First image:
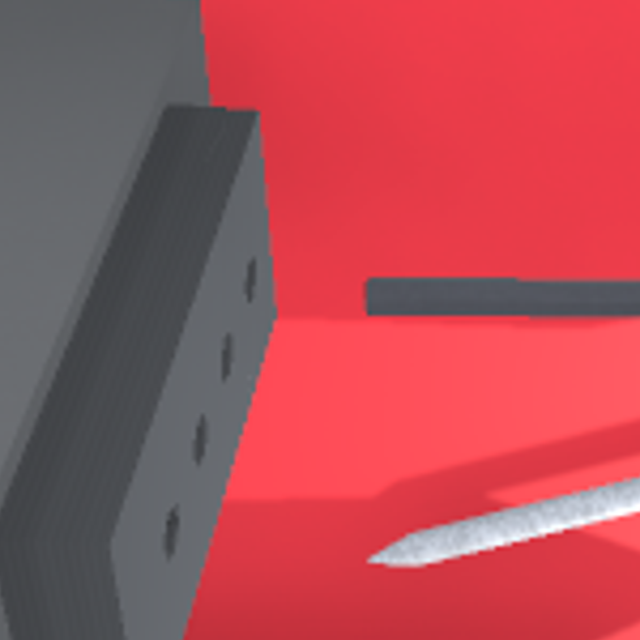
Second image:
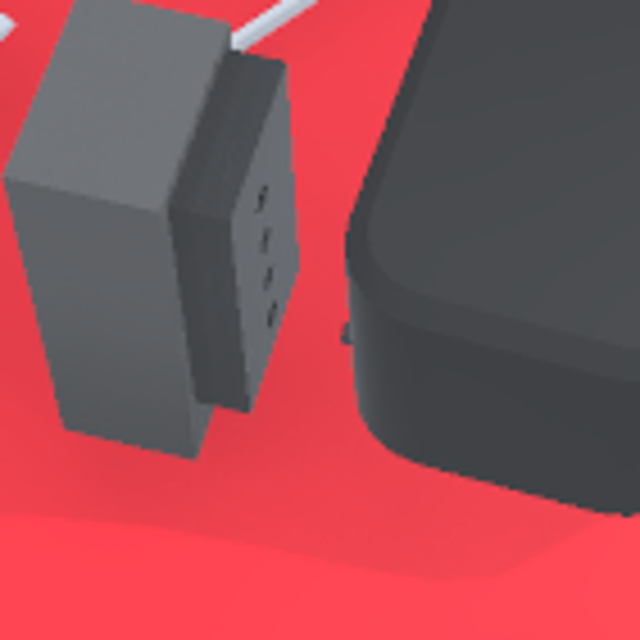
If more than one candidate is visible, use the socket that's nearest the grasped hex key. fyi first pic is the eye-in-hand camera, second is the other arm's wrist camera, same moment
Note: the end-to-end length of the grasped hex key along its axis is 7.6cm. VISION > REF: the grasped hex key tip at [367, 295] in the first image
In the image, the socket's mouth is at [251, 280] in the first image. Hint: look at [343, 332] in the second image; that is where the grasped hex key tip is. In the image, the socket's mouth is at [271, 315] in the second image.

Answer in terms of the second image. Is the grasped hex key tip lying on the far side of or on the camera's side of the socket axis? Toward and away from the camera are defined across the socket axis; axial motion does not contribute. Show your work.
The second image: tip at [343, 332], socket at [271, 315]
The first image: tip at [367, 295], socket at [251, 280]
Let g be the gap along the axis, d the offset away from the second image's camera, and s the offset downward in the second image
s ≈ 0.1 mm
In the second image it looks 9.3 mm out along the axis: 0.98 g + 0.18 d = 9.3
In the first image it looks 0.7 mm across the axis (down is positive): -0.94 d + 0.34 s = 0.7
Solving: g = 9.6 mm, d = -0.7 mm
So: camera's side

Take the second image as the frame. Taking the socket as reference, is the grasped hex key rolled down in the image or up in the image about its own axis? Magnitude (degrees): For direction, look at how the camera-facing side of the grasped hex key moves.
Can't tell exactly from this view: probably between 12° up and 28° down. I'd look again from closer, or from another side.

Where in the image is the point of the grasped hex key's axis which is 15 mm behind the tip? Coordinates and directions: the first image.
[548, 297]

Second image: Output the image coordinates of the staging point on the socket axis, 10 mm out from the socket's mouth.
[347, 332]

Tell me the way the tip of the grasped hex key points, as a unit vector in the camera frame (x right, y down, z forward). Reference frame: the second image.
[-0.98, -0.19, 0.06]

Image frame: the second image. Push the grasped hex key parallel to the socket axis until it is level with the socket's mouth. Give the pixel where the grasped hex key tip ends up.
[270, 315]

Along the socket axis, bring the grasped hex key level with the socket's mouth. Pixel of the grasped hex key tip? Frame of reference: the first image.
[249, 288]

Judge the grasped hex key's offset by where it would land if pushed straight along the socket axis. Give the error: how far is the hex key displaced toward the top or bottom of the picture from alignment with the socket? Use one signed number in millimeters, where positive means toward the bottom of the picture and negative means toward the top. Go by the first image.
+0.7 mm

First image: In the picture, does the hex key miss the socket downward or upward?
It misses downward in the picture.

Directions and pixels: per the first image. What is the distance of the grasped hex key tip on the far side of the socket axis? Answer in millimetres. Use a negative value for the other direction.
-0.2
